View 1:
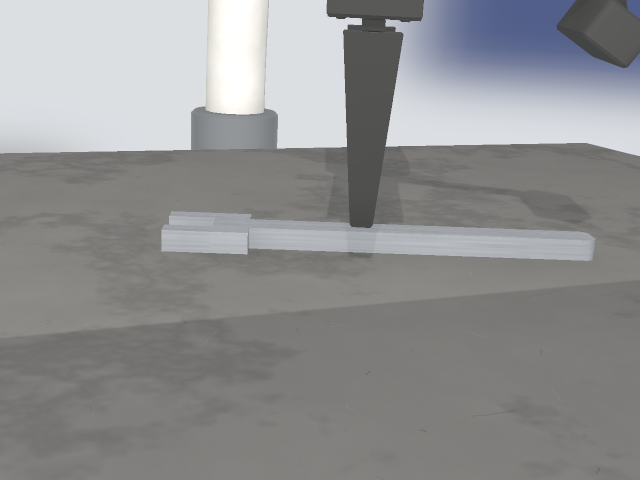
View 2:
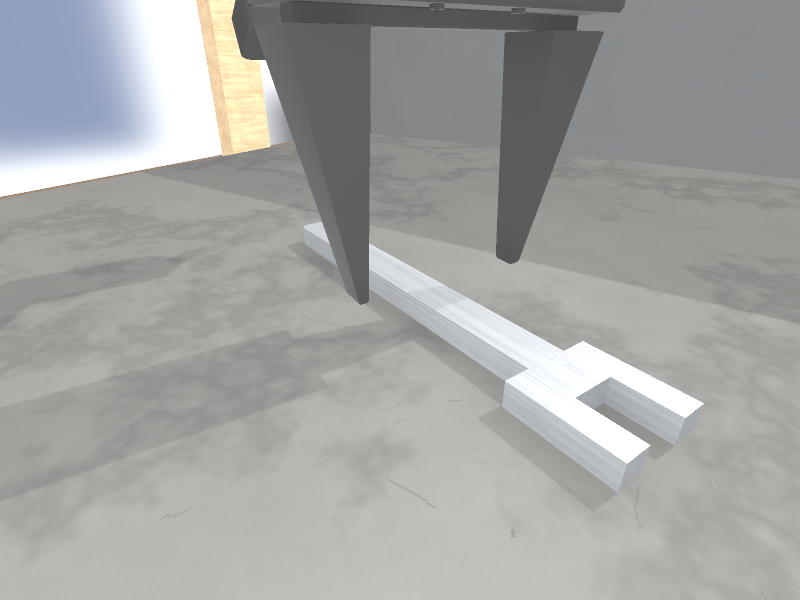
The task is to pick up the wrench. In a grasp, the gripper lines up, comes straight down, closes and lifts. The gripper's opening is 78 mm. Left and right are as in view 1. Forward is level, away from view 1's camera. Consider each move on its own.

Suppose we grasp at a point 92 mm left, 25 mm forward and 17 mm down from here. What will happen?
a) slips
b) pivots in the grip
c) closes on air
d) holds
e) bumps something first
e

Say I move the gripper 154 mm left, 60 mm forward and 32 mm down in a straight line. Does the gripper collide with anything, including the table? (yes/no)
yes

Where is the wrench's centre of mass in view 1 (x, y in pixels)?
(361, 237)

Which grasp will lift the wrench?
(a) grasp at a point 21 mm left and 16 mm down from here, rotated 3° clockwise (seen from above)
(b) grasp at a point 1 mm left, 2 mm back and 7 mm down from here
(a)

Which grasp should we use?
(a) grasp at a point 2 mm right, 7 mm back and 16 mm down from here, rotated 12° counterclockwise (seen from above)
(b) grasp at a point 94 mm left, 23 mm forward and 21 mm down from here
(a)

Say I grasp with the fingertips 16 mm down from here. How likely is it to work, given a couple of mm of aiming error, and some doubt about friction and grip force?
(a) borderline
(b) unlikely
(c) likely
c
